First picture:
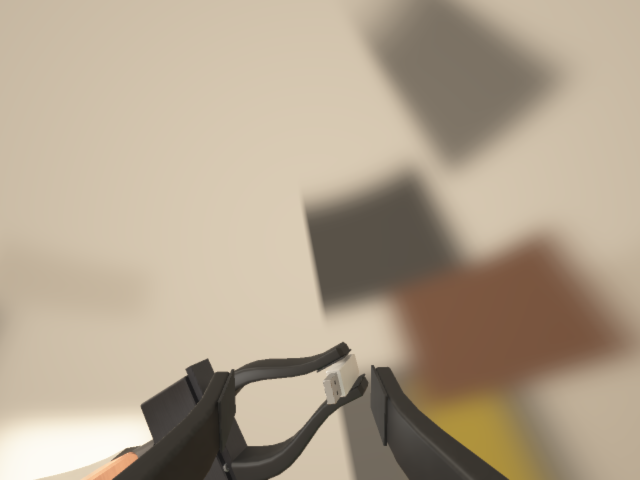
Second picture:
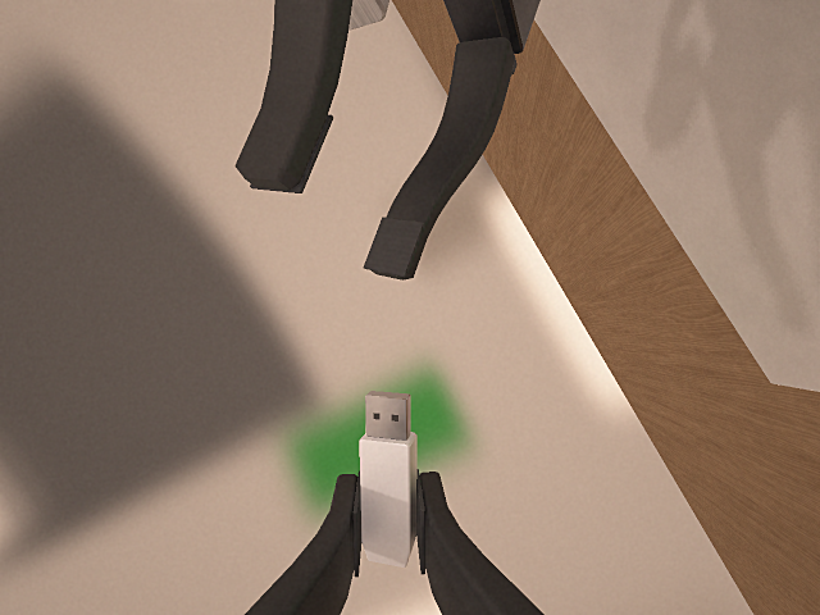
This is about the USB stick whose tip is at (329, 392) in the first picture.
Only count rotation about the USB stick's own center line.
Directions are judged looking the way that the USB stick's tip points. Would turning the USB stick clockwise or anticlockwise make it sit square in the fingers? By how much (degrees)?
18 deg clockwise
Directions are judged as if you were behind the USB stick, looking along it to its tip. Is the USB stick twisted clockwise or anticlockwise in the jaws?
anticlockwise
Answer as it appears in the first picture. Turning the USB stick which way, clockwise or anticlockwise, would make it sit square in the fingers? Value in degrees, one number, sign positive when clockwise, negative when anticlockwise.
-18
